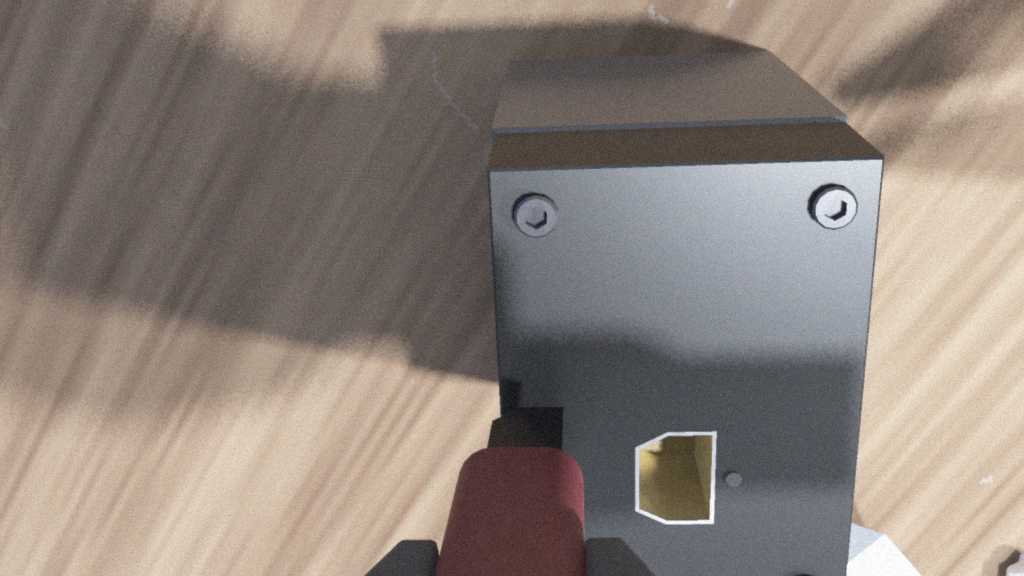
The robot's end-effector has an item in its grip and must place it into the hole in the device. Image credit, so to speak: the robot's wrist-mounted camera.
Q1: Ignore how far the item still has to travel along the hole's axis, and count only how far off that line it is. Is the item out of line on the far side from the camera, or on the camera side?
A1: On the camera side, 8 mm.
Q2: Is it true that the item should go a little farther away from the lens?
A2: Yes
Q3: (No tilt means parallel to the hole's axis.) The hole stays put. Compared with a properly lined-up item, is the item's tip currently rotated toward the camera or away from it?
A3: The tip is rotated 6° away from the camera.
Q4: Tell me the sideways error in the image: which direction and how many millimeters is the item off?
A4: Left, 18 mm
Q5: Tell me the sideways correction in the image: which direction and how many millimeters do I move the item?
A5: Right, 18 mm
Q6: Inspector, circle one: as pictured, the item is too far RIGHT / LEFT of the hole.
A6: Left
